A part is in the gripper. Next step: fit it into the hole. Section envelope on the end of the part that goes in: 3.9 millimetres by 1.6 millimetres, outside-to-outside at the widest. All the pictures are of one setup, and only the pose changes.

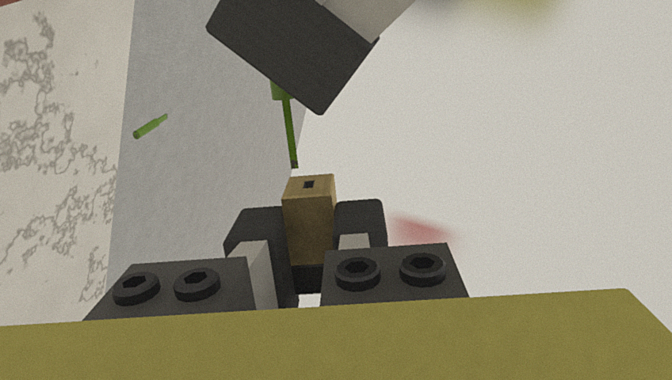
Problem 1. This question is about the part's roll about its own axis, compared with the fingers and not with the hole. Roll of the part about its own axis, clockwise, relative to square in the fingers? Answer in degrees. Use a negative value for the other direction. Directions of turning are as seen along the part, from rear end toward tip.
-16
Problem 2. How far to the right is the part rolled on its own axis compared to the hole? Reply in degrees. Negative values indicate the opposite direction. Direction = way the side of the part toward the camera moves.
10
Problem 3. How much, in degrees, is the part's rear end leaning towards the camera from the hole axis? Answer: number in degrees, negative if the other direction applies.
-1
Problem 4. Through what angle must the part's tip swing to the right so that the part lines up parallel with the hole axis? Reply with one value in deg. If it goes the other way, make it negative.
0
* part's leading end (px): (294, 166)
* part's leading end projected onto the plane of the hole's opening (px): (296, 180)

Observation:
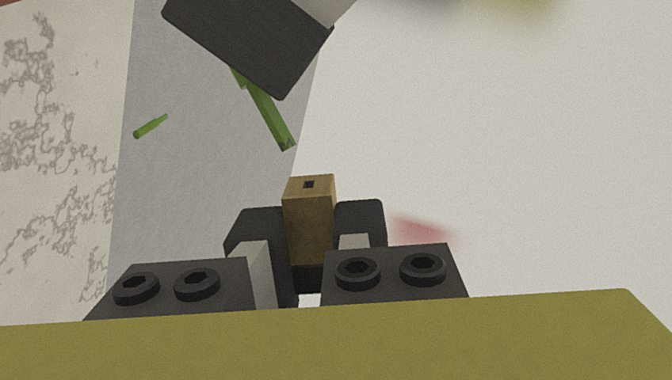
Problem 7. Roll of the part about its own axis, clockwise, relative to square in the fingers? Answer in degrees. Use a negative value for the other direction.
17
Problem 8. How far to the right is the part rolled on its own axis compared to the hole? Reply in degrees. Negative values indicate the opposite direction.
-19
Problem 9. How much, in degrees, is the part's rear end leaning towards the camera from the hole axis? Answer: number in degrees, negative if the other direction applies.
-15
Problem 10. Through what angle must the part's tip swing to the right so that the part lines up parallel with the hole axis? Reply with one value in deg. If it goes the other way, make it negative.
-21
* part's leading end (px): (289, 148)
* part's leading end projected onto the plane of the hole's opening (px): (294, 185)

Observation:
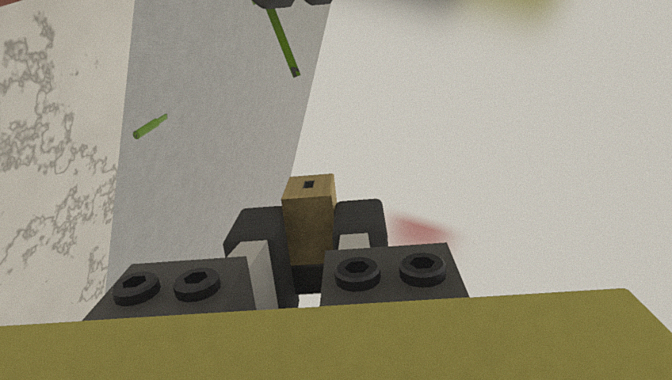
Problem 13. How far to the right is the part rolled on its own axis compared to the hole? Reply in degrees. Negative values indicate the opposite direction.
11
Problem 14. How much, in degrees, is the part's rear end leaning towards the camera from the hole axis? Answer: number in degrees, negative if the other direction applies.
3
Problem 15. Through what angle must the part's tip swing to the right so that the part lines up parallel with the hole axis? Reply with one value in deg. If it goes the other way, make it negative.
-15
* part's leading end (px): (296, 75)
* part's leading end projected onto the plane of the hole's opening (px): (309, 179)

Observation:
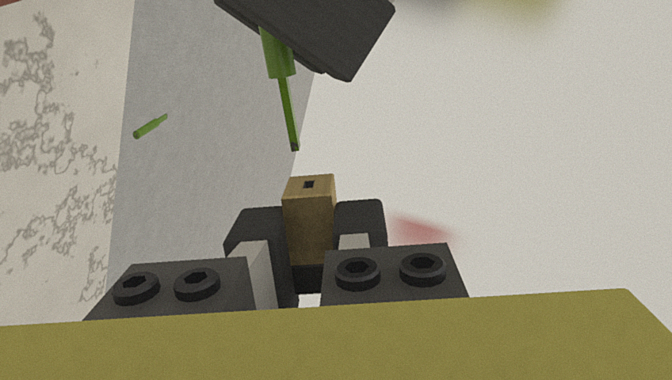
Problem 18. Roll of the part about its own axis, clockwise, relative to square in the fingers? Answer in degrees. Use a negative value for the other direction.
18
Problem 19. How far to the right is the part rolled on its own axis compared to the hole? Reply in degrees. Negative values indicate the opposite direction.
2
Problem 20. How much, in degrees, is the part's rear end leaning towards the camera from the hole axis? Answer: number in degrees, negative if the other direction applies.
0
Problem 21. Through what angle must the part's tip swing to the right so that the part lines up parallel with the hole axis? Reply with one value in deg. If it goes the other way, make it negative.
-3
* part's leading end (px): (296, 148)
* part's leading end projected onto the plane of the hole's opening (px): (301, 186)

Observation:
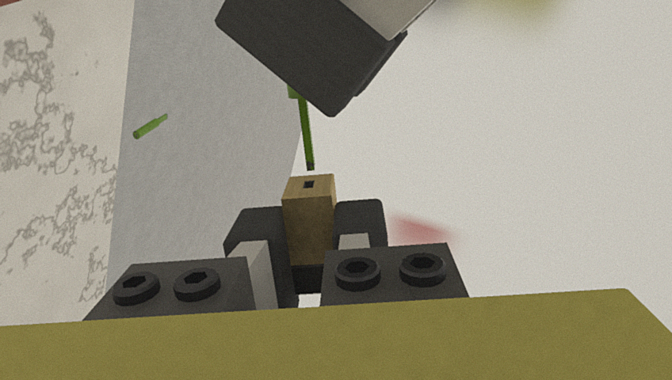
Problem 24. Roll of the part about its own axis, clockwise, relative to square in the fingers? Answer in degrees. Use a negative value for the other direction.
-17
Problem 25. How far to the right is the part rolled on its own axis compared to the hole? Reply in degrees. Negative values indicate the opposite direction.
3
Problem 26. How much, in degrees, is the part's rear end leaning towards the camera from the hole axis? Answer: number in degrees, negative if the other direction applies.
-1
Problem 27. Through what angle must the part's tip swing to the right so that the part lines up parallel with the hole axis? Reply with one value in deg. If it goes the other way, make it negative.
0
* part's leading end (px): (311, 168)
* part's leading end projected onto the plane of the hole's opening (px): (313, 187)

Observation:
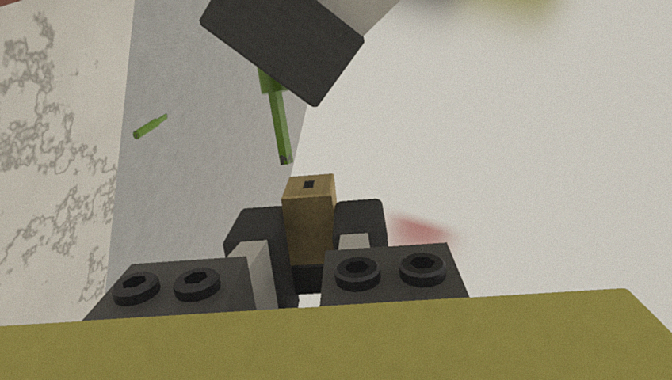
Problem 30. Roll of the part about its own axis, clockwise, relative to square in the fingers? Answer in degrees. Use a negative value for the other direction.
8
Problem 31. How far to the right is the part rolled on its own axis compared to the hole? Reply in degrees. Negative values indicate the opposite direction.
-9
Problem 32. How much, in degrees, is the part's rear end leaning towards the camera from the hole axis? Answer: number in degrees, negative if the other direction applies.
-13
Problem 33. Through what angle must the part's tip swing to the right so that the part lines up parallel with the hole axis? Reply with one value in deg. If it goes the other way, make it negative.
-2
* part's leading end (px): (287, 163)
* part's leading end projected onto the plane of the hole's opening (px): (290, 185)

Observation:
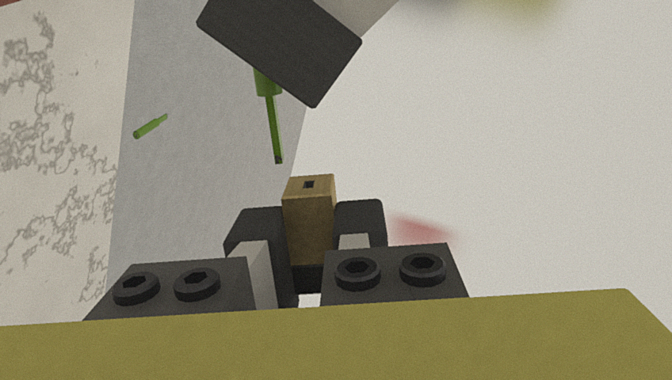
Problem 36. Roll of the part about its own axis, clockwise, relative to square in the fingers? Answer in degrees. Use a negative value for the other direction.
0
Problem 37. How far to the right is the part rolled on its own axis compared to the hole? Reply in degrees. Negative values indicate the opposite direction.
2
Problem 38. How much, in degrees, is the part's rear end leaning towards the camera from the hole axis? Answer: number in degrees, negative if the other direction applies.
0
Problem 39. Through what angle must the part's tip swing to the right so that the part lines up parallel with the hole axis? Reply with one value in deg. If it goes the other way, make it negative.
0
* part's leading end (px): (279, 161)
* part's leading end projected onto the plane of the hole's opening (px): (282, 179)

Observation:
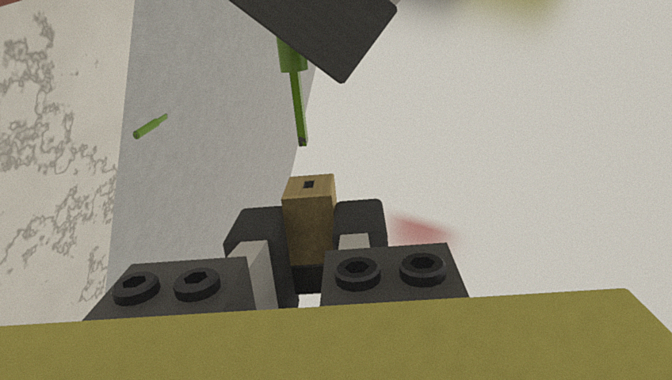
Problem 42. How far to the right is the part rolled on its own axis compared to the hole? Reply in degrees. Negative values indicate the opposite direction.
0
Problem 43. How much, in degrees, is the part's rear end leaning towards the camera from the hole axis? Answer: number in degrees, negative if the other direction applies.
0
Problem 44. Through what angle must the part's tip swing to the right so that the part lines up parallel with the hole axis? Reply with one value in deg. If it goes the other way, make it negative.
0
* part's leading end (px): (303, 144)
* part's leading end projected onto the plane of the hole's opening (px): (308, 184)
